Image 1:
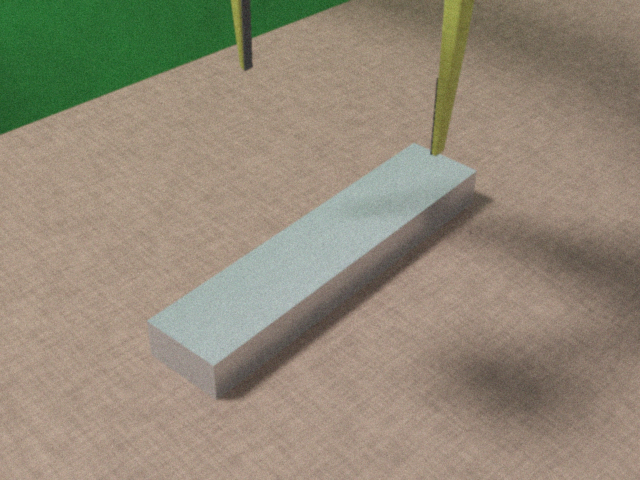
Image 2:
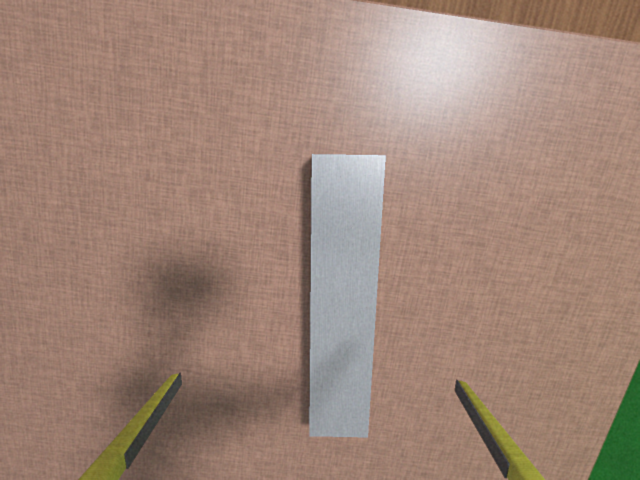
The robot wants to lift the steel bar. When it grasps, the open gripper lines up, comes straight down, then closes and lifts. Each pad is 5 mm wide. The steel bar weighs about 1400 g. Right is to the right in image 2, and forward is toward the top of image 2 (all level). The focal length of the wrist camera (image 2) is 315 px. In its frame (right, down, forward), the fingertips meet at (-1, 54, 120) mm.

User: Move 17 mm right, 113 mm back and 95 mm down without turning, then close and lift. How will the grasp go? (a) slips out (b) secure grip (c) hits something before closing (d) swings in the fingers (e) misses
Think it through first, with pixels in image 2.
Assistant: Open fingertips: (274, 424) and (411, 427)
Their height above the table: 13 mm
Way in: clear.
The fingers overlap it by 8 mm from their tips.
Width at the pads: 42 mm
Once gripped, the pads press on it head-on.
Weight: about 1400 g
Center of mass: (342, 304), 99 mm horizontally from the middle of where it's gripped
That's more twist than the pads can resist.
Answer: d
